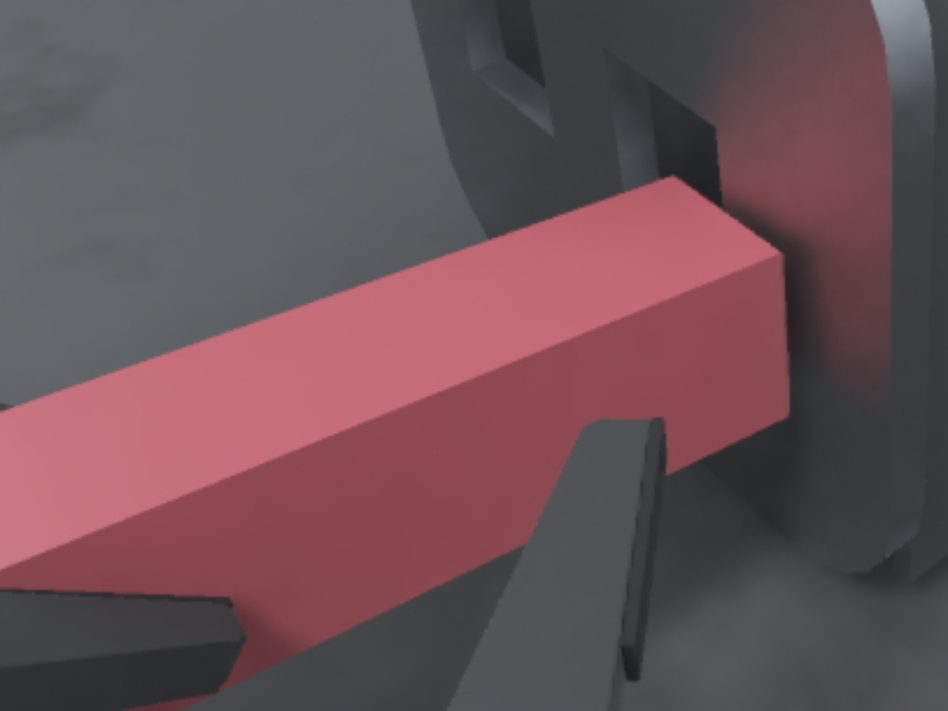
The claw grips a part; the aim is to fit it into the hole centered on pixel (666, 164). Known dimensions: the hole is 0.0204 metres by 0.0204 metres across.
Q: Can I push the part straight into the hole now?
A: No. Swing the part's rear end 6° toward the bottom of the picture, pivoting on its tip. Roll it 7° clockwise, as seen from its rear end. Move the part 1.56 cm toward the top of the picture and 0.40 cm further from the camera. Then guide it straight in.

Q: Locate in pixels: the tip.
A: (737, 291)

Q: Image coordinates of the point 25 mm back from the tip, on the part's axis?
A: (519, 381)
